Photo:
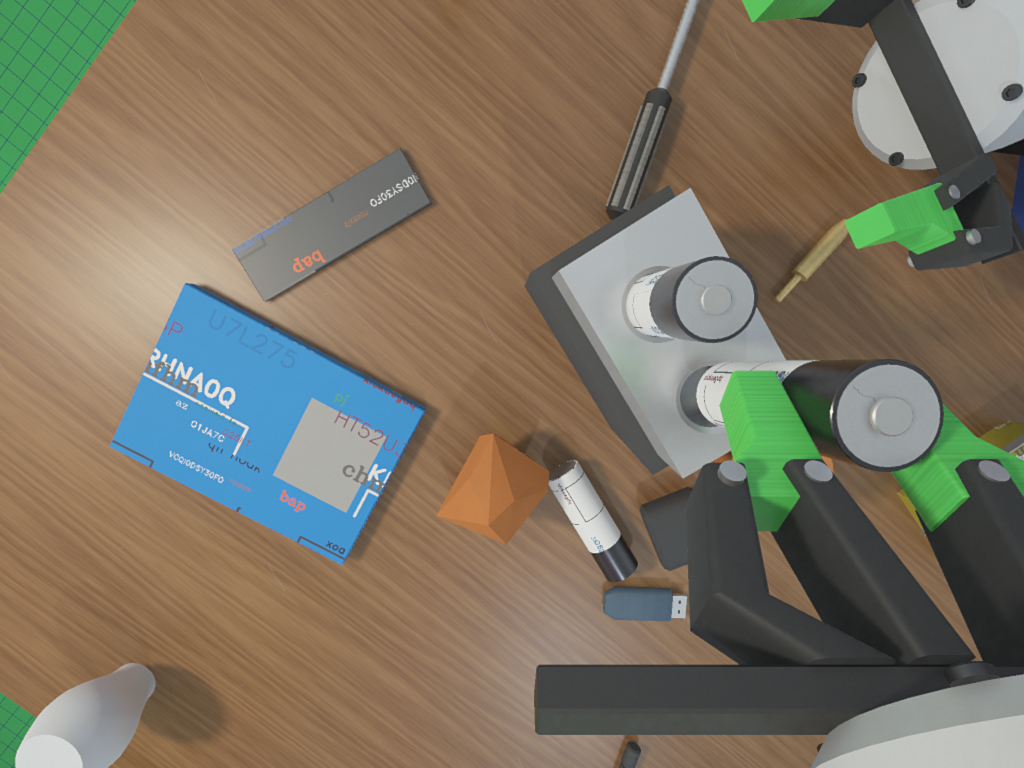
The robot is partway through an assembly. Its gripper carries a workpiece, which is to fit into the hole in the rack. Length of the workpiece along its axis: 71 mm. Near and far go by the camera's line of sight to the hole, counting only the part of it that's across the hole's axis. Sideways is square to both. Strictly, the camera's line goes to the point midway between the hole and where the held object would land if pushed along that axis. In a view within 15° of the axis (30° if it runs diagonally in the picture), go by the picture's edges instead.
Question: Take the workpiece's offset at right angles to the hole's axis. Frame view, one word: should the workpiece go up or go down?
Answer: down

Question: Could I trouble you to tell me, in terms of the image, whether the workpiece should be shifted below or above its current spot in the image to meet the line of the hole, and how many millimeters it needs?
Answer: Below, 3 mm

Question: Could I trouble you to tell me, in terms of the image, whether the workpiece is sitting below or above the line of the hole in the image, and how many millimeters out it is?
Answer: Above, 3 mm

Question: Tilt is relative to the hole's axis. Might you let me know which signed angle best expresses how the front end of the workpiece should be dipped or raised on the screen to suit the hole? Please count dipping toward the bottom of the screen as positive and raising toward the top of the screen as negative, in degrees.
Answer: -5°

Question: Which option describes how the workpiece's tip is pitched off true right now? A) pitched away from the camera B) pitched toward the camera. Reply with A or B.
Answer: A
